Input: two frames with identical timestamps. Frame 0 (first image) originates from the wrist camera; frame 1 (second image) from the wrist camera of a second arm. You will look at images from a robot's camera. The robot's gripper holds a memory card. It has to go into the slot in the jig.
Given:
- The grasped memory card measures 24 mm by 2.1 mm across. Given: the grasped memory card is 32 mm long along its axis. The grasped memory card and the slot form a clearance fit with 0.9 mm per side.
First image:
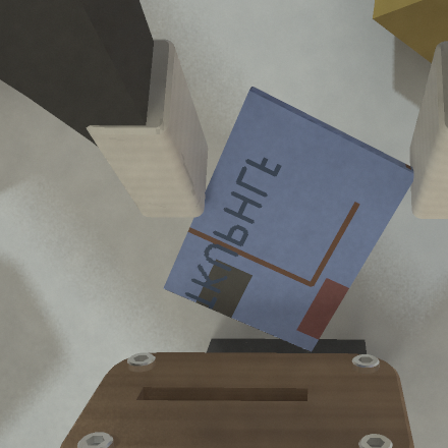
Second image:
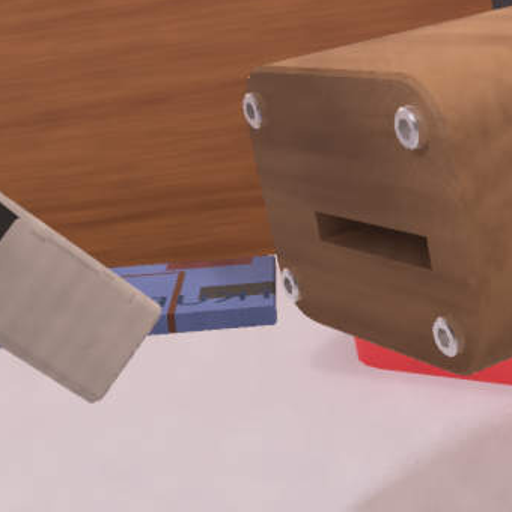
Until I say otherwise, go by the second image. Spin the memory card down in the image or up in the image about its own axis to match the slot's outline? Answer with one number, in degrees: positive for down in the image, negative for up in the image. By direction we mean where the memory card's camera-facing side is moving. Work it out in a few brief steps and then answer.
Across its leading end, its midline runs from [275, 278] to [276, 296]
Matched to the slot, that would run from [275, 278] to [276, 296]
So it's rolled about 0°
Final answer: 0

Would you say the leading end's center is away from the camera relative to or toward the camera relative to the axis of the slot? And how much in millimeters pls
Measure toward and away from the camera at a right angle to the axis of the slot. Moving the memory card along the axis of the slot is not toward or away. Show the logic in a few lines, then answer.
The second image: leading end at [275, 287], slot at [369, 238]
The first image: leading end at [239, 318], slot at [223, 394]
Let g be the gap along the axis, d the offset away from the second image's camera, and s the offset downward in the second image
s ≈ 1.8 mm
In the second image it looks 11.8 mm out along the axis: 0.89 g + 0.45 d = 11.8
In the first image it looks 3.0 mm across the axis (right is positive): 0.99 d - 0.11 s = 3.0
Solving: g = 11.6 mm, d = 3.2 mm
Final answer: Away, 3.2 mm

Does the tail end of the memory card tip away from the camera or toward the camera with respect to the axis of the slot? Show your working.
If it were straight, the memory card would be seen about 68° from end-on
It's seen about 91° from end-on
Its tail end leans 91 - 68 = 23° away from the camera, so its leading end points toward the camera
Final answer: Away

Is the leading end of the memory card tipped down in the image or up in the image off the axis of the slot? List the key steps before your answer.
Leading end at [275, 287]
10 mm back along its center line: [185, 294]
If it were straight, that would be at [194, 315]
The difference has a component of 22.1 px up in the image
At about 9.03 px/mm, that's 22.1 / 9.03 = 2.4 mm
Its tail end leans asin(2.4 / 10) = 14° that way, so its leading end points down in the image
Final answer: Down

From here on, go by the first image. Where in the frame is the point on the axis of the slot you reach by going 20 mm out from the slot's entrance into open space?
[216, 271]

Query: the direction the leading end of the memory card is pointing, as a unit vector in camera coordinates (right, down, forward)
[-0.45, 0.77, 0.45]

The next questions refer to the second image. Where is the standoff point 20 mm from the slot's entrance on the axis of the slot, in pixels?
[212, 291]

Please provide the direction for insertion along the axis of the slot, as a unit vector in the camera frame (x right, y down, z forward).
[0.79, -0.29, 0.54]

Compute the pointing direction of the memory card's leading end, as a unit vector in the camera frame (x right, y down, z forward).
[0.98, -0.08, 0.16]

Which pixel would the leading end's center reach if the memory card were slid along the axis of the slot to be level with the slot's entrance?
[363, 257]

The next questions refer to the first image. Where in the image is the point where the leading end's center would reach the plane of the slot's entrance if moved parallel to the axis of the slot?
[242, 385]

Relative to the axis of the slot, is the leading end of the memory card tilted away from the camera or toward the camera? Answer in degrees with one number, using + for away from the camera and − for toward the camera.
12

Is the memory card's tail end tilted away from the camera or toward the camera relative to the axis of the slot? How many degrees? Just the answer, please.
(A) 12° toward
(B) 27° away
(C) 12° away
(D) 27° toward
A
